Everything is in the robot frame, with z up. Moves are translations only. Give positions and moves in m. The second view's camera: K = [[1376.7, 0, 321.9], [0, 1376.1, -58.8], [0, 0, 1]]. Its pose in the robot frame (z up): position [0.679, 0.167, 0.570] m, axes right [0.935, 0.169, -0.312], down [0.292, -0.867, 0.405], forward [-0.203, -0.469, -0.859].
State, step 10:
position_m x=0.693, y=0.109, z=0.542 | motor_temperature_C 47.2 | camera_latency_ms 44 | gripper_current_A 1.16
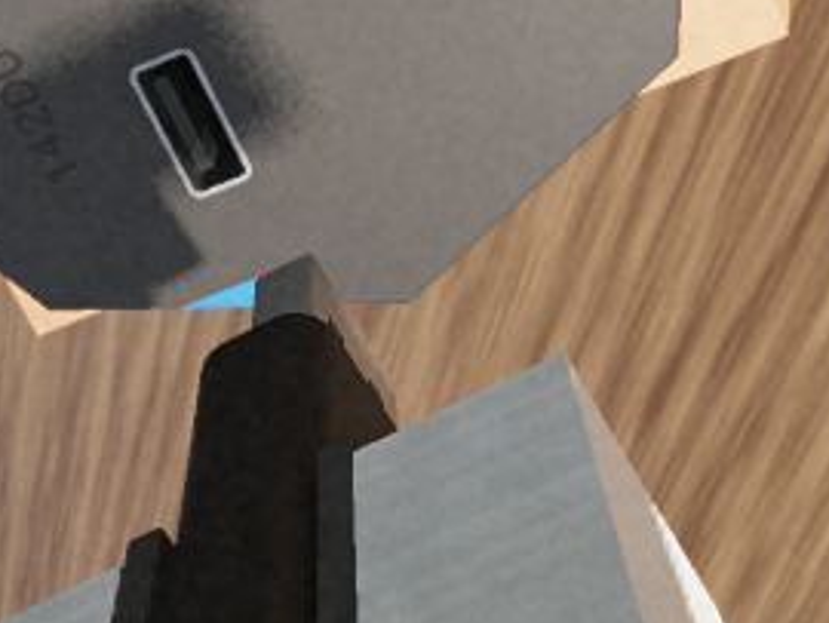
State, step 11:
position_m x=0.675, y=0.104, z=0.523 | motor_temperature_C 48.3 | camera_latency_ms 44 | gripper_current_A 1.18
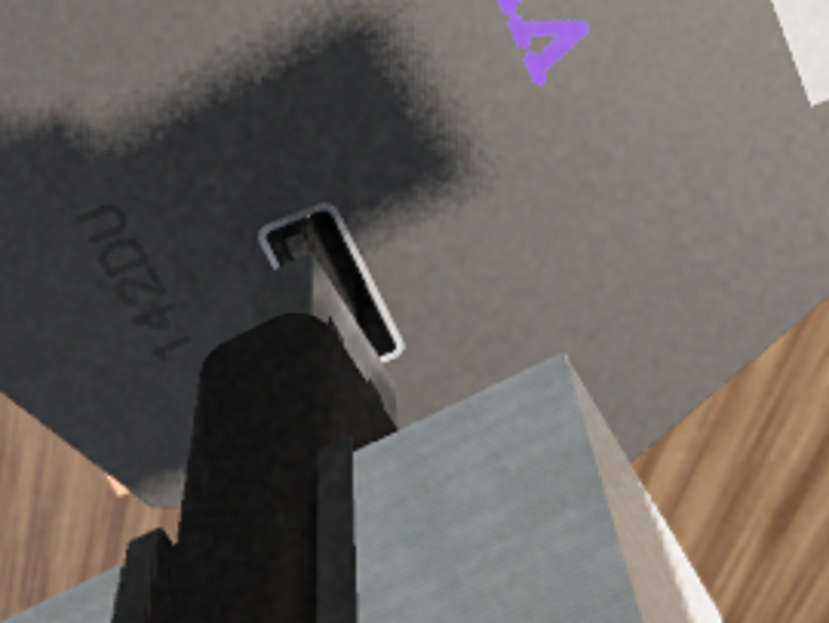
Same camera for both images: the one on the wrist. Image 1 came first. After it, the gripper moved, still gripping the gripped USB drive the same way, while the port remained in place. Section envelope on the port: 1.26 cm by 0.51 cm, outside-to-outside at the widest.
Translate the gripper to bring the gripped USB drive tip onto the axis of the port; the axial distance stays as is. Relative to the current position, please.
x=0.000, y=0.001, z=0.000
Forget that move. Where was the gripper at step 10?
x=0.693, y=0.109, z=0.542
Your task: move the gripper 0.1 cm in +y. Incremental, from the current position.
x=0.000, y=0.001, z=0.000
